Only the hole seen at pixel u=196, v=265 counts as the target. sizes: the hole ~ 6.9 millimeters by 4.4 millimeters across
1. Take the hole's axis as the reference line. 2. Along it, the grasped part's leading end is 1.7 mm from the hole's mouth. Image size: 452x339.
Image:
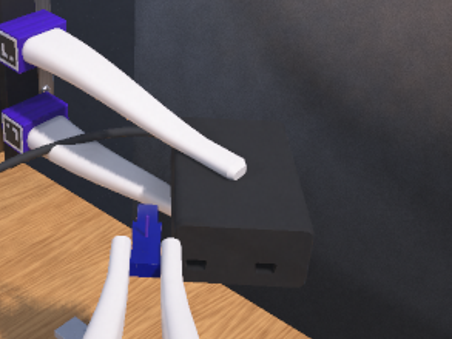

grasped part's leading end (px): [147, 209]
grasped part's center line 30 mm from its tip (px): [145, 266]
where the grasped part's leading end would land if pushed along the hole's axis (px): [147, 205]
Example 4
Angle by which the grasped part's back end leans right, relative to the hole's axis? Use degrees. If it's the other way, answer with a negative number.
0
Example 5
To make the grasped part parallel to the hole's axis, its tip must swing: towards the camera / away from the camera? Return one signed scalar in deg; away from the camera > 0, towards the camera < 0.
-12
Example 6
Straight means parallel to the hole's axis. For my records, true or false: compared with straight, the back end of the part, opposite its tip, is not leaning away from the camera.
True
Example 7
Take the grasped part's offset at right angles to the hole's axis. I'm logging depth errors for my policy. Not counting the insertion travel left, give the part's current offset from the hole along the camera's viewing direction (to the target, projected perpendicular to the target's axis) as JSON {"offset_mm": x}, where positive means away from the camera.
{"offset_mm": -24.1}
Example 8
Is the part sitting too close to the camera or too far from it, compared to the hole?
Too close
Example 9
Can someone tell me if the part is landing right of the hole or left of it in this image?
It's landing left of it.
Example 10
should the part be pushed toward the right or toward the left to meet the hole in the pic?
toward the right
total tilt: 12°
